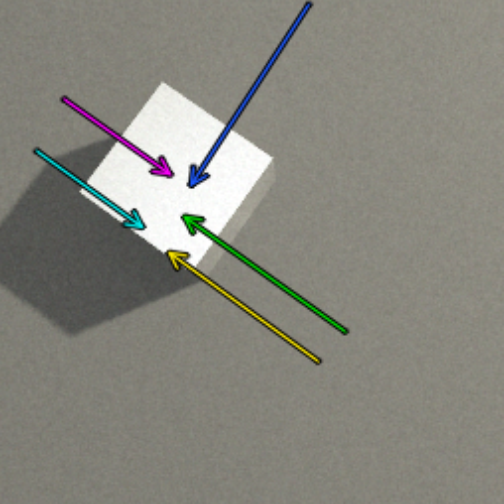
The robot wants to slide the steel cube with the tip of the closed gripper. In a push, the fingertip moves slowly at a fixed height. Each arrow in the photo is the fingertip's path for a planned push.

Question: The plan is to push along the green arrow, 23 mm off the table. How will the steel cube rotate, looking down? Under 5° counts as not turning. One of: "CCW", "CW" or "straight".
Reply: CW
